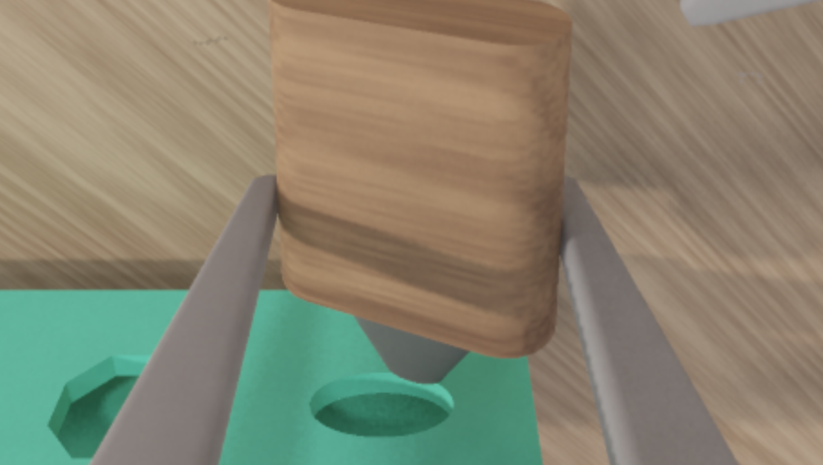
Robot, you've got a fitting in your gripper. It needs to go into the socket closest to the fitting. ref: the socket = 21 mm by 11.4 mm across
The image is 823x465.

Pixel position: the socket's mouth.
(381, 403)

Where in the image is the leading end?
(414, 370)

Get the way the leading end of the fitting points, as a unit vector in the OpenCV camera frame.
[0.00, 0.91, 0.42]

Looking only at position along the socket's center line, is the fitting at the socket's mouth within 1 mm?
no

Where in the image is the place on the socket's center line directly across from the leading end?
(380, 372)

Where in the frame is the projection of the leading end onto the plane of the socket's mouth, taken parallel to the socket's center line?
(414, 402)

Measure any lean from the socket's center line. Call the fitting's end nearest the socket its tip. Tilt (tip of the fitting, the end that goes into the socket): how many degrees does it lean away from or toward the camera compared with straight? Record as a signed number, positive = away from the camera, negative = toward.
-3°

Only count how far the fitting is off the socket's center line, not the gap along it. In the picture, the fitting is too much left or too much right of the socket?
Too much right

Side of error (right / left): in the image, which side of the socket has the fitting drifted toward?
Right

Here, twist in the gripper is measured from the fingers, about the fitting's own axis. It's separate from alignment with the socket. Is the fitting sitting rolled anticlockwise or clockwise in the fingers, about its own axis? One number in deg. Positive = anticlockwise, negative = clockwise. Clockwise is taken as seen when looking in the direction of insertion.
-23

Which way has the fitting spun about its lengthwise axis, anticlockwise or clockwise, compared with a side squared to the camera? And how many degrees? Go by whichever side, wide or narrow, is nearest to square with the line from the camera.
clockwise, 23 degrees

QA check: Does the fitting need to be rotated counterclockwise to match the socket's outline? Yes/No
Yes

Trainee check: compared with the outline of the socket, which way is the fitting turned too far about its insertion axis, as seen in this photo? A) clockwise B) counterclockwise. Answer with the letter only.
A

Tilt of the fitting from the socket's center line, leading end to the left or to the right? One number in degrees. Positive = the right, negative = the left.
0

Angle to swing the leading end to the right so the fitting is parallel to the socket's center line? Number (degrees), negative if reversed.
0
